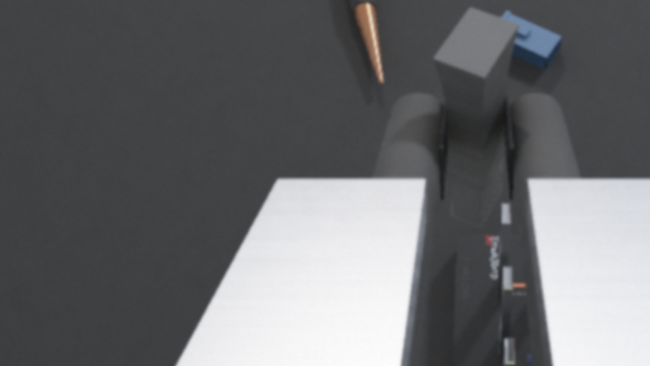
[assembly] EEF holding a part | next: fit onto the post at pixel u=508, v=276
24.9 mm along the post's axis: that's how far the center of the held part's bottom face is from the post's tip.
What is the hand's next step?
Swing the part's rear end 3° toward the camera, pivoting on its leading end. Twist it 26° counterclockwise, as seen from its rear end. Move the part 8.1 mm right and 5.9 mm toward the camera. Then slide it straight on.
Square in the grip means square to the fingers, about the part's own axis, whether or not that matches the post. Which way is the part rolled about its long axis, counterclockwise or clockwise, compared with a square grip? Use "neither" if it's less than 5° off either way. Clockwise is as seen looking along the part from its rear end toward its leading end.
clockwise
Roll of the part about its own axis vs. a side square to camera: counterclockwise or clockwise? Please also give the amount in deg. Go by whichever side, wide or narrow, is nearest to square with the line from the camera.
clockwise, 26°
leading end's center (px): (476, 203)
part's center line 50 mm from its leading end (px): (477, 58)
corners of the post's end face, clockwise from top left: (505, 267), (509, 267), (510, 286), (505, 286)
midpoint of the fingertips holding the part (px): (476, 114)
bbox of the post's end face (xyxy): [505, 267, 510, 286]
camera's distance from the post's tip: 20.6 cm
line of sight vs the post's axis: 25°
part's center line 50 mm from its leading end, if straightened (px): (476, 67)
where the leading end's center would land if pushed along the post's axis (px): (476, 253)
